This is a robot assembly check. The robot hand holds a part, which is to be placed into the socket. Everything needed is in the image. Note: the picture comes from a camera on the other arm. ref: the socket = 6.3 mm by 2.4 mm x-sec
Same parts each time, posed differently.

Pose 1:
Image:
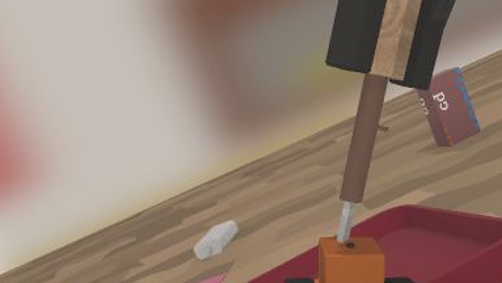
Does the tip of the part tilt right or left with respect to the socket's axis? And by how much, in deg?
10 deg left
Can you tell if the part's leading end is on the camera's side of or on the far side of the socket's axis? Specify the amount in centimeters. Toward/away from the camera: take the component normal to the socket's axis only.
0.03 cm to the camera's side
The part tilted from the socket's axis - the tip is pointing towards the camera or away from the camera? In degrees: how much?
0 deg
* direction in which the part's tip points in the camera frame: [-0.17, 0.95, 0.25]
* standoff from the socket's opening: 0.14 cm

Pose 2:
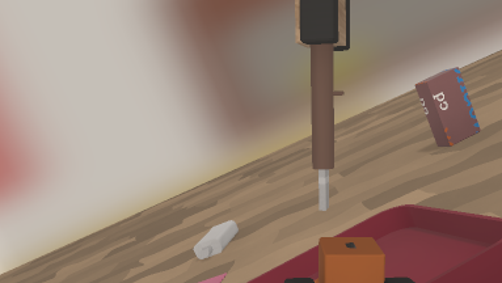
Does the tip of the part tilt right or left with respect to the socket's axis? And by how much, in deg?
2 deg right
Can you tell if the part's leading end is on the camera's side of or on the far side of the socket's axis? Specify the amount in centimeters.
0.50 cm to the far side
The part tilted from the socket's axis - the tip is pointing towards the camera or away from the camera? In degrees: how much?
1 deg towards
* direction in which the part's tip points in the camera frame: [0.03, 0.98, 0.21]
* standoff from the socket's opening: 0.83 cm

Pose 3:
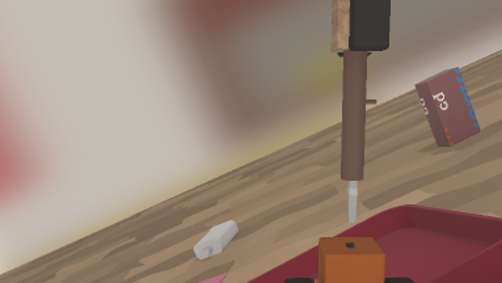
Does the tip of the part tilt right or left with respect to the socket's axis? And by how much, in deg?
0 deg
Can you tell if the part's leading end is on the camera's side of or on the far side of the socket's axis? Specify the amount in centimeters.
0.00 cm
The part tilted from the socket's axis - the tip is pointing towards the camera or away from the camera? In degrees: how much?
0 deg
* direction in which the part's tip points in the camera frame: [0.00, 0.97, 0.23]
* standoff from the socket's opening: 0.64 cm

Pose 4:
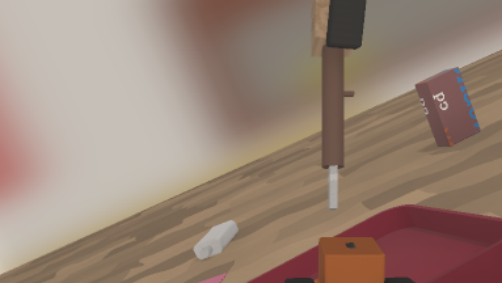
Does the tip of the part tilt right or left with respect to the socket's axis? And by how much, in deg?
1 deg right
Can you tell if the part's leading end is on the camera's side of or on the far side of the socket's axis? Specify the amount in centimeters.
0.06 cm to the camera's side
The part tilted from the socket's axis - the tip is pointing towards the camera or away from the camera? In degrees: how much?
16 deg towards
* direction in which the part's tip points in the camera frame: [-0.01, 1.00, -0.04]
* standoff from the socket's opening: 0.94 cm

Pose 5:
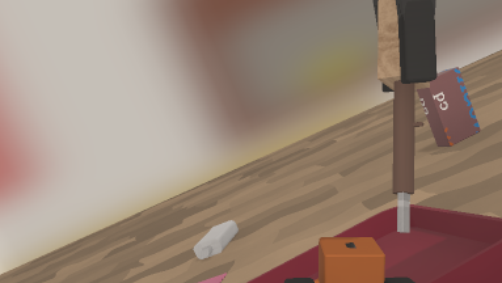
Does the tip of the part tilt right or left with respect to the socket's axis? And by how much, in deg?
1 deg right
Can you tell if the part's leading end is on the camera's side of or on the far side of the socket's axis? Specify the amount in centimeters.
1.38 cm to the far side
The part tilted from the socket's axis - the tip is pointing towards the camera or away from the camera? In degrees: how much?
16 deg towards
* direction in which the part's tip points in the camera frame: [-0.02, 1.00, -0.04]
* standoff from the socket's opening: 0.07 cm

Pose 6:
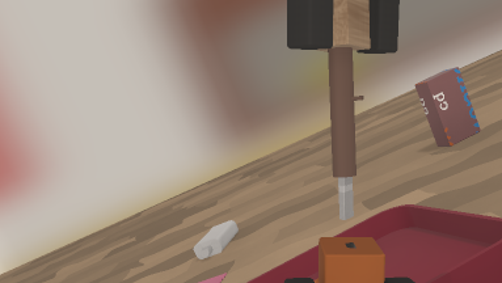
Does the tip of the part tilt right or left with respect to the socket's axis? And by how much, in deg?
3 deg right
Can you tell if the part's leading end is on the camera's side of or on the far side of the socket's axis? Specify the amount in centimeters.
0.03 cm to the camera's side
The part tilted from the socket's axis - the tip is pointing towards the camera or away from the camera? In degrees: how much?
2 deg towards
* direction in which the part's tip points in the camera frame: [0.06, 0.98, 0.18]
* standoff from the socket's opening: 0.71 cm

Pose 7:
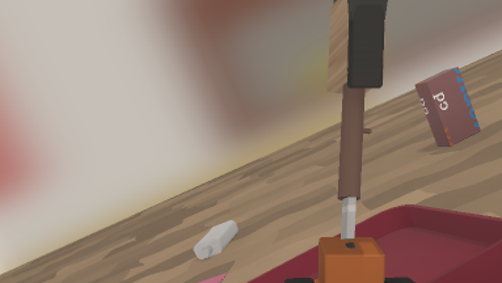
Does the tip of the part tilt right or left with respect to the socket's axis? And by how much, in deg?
1 deg left
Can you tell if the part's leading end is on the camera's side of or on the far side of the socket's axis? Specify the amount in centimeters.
0.19 cm to the far side
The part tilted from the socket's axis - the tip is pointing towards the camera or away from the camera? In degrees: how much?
21 deg towards
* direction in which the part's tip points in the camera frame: [-0.06, 0.99, -0.12]
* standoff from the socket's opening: 0.11 cm

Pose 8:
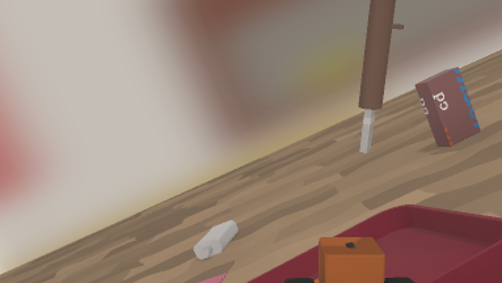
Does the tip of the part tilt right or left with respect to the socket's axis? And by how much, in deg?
5 deg left
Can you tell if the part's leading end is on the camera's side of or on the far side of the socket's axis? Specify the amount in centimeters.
0.10 cm to the far side
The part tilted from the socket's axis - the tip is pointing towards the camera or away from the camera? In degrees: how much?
8 deg away
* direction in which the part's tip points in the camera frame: [-0.07, 0.93, 0.37]
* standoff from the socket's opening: 2.39 cm
